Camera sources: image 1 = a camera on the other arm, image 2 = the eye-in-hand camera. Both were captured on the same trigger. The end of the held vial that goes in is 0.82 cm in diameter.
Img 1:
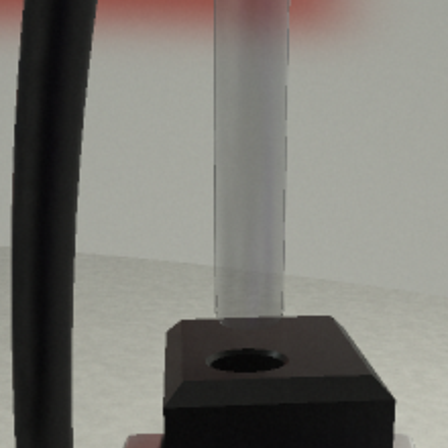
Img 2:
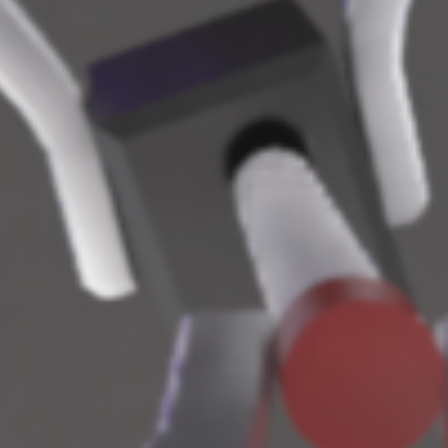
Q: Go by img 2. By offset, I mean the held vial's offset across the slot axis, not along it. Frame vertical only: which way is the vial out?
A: Toward the bottom
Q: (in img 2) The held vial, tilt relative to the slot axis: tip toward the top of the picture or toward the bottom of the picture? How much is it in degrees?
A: 6° down
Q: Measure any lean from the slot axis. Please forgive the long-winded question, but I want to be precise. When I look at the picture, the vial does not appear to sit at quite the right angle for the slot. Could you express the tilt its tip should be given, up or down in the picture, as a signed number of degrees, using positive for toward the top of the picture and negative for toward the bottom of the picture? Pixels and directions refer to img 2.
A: +6°
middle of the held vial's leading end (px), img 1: (249, 319)
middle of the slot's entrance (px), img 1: (247, 360)
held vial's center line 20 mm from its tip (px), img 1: (250, 154)
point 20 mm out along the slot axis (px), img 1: (245, 192)
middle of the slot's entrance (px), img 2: (268, 161)
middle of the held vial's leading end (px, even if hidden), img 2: (274, 189)
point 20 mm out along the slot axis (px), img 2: (290, 209)
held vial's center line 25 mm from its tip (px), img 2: (292, 228)
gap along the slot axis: 4.6 mm
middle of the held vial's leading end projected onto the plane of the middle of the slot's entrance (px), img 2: (270, 179)
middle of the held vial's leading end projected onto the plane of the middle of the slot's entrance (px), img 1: (249, 355)
